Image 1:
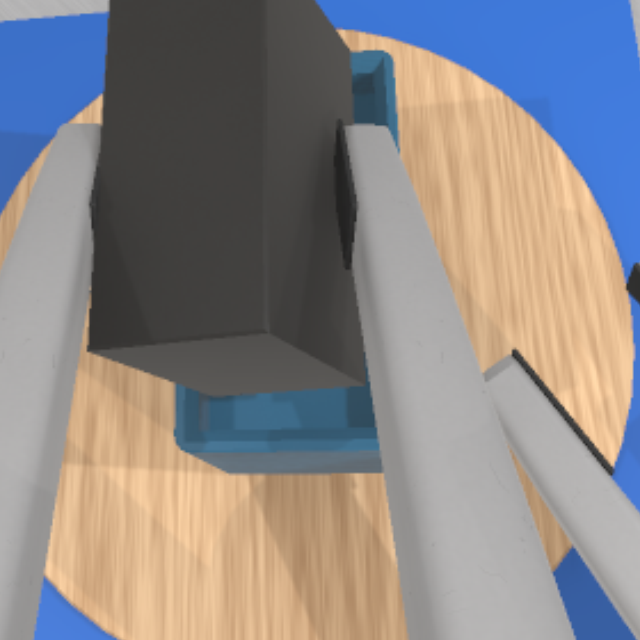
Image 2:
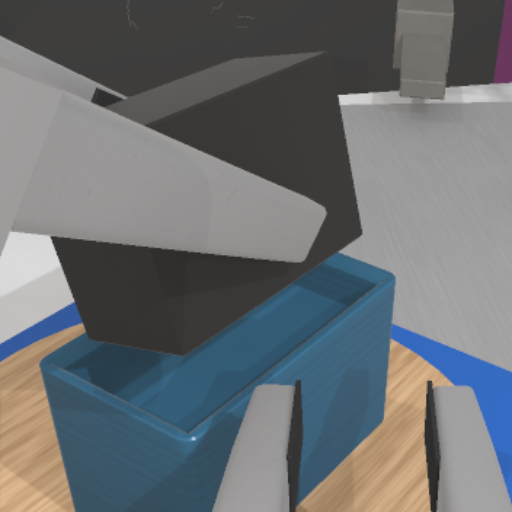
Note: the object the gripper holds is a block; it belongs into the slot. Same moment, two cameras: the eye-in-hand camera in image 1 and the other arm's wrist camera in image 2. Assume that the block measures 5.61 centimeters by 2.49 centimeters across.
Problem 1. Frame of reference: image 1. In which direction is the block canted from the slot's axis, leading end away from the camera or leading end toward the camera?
toward

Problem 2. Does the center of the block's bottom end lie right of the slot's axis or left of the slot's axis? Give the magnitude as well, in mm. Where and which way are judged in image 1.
0 mm

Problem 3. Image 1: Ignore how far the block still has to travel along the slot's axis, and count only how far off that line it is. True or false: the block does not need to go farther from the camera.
True

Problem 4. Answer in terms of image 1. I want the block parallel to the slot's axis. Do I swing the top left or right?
right

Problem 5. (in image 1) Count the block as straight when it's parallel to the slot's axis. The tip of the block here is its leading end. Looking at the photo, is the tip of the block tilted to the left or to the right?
To the right.
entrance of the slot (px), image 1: (289, 238)
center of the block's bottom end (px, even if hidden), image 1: (285, 218)
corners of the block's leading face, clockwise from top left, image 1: (221, 82), (348, 54), (363, 383), (217, 394)
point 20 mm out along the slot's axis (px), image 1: (274, 197)
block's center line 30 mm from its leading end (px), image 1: (202, 150)
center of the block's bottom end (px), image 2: (235, 285)
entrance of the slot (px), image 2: (232, 315)
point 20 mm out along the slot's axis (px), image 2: (227, 225)
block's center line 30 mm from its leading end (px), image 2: (194, 132)
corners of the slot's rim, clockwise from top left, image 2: (61, 360), (266, 233), (378, 276), (187, 424)
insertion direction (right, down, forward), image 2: [-0.05, 0.75, 0.66]
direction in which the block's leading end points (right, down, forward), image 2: [0.17, 0.83, 0.53]
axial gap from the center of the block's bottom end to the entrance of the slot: 6 mm
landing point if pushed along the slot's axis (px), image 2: (237, 312)
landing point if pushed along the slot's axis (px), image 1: (289, 230)

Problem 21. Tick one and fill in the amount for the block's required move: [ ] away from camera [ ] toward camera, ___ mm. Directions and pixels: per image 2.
Toward camera, 1 mm
